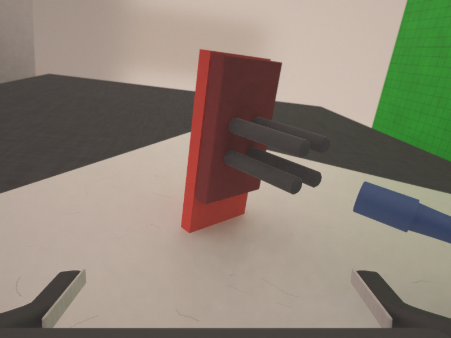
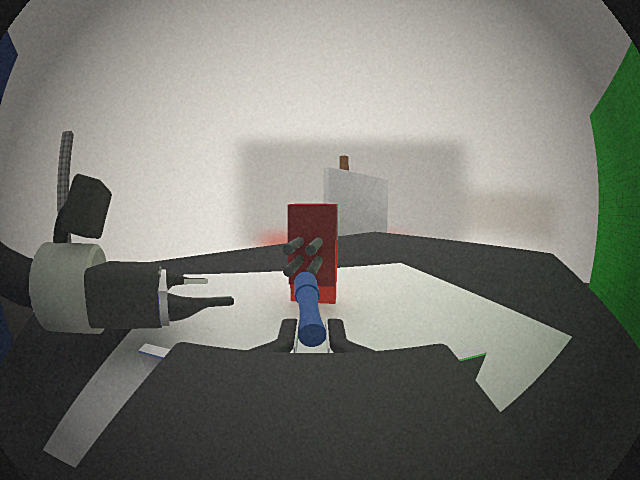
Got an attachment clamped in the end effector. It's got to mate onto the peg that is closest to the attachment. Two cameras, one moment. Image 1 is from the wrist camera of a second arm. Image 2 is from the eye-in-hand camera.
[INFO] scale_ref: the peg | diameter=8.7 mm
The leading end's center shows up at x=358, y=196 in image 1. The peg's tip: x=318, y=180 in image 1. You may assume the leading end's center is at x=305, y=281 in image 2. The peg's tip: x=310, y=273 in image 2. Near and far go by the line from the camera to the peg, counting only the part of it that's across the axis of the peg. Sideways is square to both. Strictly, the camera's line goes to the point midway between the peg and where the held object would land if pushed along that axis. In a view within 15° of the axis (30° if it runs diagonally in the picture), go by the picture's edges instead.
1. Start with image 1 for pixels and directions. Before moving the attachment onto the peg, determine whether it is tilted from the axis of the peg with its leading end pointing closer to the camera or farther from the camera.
closer
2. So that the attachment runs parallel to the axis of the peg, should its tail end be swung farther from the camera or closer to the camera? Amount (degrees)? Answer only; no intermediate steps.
14° closer
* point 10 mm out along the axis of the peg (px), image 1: x=336, y=187
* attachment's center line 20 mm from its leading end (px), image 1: x=404, y=213
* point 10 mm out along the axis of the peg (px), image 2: x=307, y=277
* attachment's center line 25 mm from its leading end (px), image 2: x=307, y=296
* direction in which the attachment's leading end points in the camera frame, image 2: [-0.09, -0.21, 0.97]
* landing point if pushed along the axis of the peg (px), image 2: x=310, y=273
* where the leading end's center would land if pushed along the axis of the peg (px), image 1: x=318, y=180
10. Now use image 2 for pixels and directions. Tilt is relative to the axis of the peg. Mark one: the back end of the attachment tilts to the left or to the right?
right
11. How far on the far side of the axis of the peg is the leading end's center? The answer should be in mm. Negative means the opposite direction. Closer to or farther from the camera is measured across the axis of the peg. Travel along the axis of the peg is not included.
-0.2
